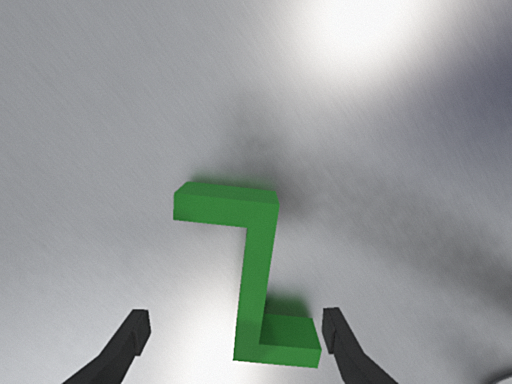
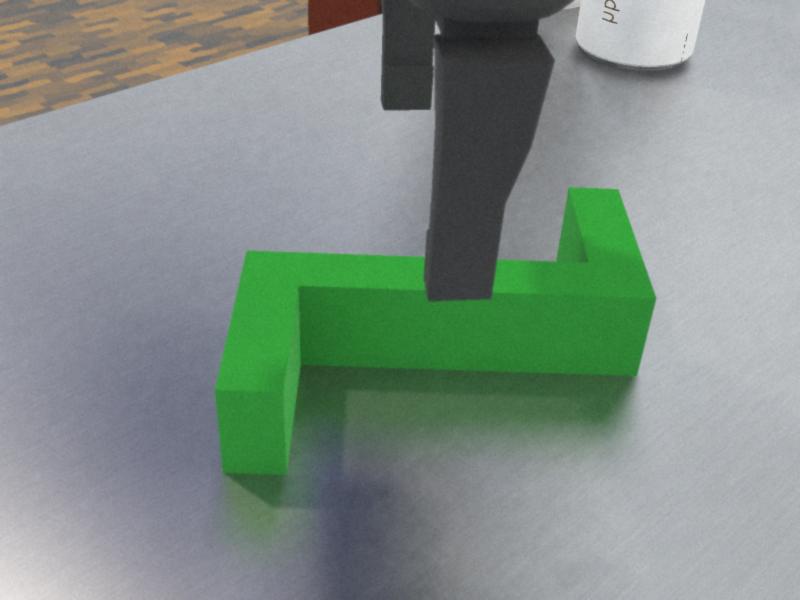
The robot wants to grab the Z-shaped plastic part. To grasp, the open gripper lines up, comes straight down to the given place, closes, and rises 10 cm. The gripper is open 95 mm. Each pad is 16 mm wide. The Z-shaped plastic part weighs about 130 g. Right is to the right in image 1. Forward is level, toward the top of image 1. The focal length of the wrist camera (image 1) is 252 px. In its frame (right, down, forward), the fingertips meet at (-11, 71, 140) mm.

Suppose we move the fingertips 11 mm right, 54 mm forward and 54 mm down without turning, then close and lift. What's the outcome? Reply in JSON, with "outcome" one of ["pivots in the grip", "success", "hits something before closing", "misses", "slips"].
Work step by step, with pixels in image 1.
Open fingertips: (187, 197) and (322, 197)
Their height above the table: 18 mm
Way in: a finger hits the Z-shaped plastic part at (182, 215).
Answer: {"outcome": "hits something before closing"}
